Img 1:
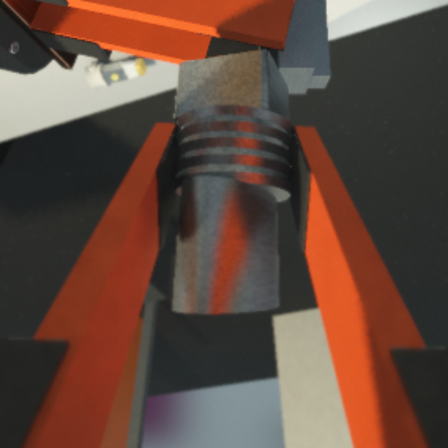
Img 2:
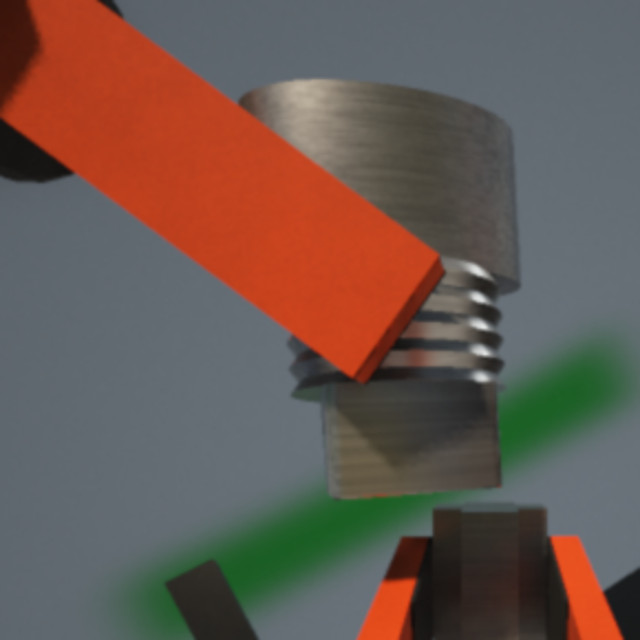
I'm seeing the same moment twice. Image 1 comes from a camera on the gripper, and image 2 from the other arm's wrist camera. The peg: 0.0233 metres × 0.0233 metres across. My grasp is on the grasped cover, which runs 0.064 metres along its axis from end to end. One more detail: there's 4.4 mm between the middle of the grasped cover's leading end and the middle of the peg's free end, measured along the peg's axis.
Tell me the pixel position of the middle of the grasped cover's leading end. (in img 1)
(236, 76)
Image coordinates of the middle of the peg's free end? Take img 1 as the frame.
(293, 81)
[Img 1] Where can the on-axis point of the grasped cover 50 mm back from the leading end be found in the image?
(232, 248)
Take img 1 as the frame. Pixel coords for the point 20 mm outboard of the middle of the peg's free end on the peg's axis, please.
(294, 138)
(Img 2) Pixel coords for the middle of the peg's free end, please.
(489, 506)
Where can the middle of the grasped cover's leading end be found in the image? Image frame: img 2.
(408, 490)
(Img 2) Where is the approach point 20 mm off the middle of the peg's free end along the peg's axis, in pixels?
(489, 411)
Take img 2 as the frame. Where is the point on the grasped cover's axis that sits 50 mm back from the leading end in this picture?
(389, 205)
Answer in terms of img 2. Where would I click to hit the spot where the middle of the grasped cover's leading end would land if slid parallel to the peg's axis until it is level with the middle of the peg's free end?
(408, 515)
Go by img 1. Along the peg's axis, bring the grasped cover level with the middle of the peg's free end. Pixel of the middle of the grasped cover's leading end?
(236, 63)
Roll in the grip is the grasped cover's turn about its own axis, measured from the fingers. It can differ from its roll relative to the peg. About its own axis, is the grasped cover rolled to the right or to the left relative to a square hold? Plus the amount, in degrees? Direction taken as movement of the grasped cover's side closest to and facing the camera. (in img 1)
left, 20°
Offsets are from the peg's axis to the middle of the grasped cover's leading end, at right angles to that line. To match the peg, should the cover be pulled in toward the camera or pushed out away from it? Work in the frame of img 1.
Pushed out
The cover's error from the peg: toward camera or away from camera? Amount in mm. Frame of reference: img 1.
Toward camera, 15.3 mm.
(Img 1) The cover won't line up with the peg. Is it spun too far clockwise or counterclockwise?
It's spun 18° too far counterclockwise.
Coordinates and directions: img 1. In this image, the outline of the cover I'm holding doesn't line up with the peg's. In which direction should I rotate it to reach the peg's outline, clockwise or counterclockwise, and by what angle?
Clockwise, 18°.
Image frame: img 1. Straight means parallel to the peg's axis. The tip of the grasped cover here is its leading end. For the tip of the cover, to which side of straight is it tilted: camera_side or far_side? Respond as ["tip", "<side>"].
["tip", "far_side"]
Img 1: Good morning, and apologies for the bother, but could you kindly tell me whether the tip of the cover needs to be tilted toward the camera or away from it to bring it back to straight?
Toward
